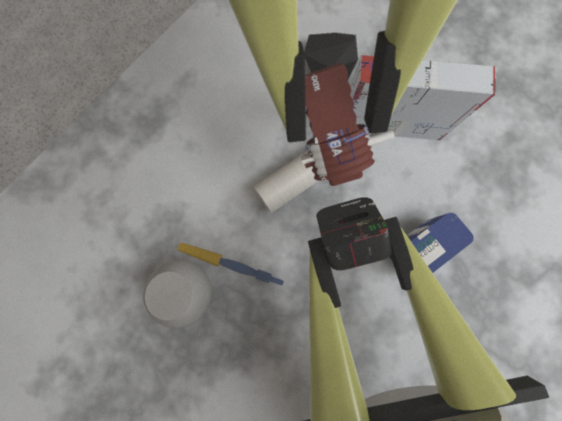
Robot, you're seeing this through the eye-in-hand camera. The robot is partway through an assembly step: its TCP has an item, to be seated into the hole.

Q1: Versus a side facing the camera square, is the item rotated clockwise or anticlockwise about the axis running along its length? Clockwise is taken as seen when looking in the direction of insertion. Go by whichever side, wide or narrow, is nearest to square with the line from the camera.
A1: Anticlockwise

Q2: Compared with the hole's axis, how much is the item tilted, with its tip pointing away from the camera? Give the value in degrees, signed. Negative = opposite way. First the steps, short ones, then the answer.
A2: If it were straight, the item would be seen about 62° from end-on
It's seen about 63° from end-on
Its tail end leans 63 - 62 = 1° further from the camera, so its tip points nearer to the camera
Answer: -1

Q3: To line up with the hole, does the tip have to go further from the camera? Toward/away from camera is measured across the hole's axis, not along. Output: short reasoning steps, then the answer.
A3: Tip at (346, 180), hole at (353, 217)
Gap along the axis ≈ 27.4 mm
Pushed straight in, it lands at (357, 225)
Its miss has a component of 8.6 px nearer to the camera
Scale that way ≈ 1.11 px/mm
Offset = 8.6 / 1.11 = 7.7 mm
Answer: Yes

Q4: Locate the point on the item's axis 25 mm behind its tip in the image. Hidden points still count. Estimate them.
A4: (334, 131)

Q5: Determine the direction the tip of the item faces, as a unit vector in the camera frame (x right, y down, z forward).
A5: [0.30, 0.82, 0.48]

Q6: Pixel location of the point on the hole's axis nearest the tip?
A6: (342, 173)
